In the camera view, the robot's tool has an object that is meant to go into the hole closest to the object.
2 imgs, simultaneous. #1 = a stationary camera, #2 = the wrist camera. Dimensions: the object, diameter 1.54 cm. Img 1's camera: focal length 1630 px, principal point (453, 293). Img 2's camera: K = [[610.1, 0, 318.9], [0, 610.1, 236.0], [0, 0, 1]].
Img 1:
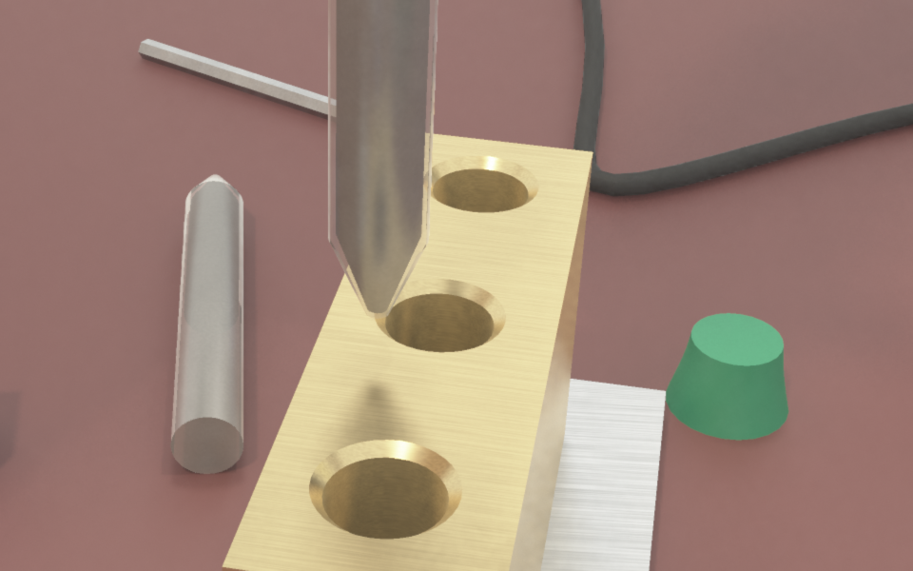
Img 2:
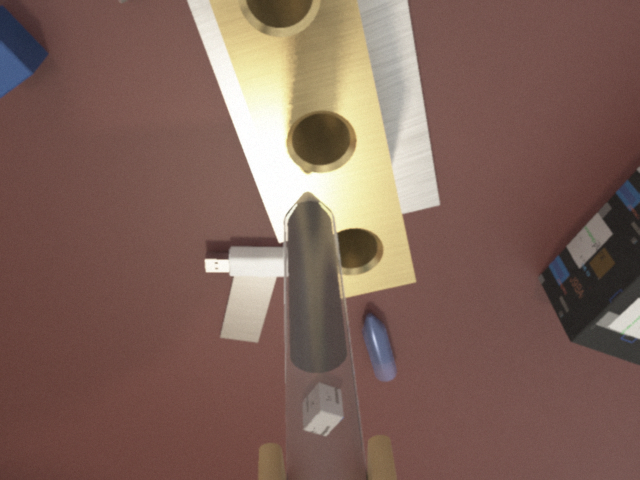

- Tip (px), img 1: (377, 311)
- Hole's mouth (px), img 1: (440, 314)
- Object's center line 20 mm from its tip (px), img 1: (379, 201)
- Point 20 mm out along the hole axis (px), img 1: (444, 209)
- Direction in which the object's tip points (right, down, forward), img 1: [-0.04, 0.84, 0.55]
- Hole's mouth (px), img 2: (321, 143)
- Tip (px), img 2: (307, 196)
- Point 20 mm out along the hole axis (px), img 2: (325, 178)
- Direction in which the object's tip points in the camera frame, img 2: [-0.05, -0.61, 0.79]
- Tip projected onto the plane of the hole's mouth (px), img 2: (306, 182)
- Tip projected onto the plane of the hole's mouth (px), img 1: (376, 351)

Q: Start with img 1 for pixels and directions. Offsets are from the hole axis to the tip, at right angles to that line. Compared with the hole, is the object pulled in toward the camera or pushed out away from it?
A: Pulled in

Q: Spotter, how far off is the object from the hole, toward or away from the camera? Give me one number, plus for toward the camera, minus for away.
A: +11.2 mm

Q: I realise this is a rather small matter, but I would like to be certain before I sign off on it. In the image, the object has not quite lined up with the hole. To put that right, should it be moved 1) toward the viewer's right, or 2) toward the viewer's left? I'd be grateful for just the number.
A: 1
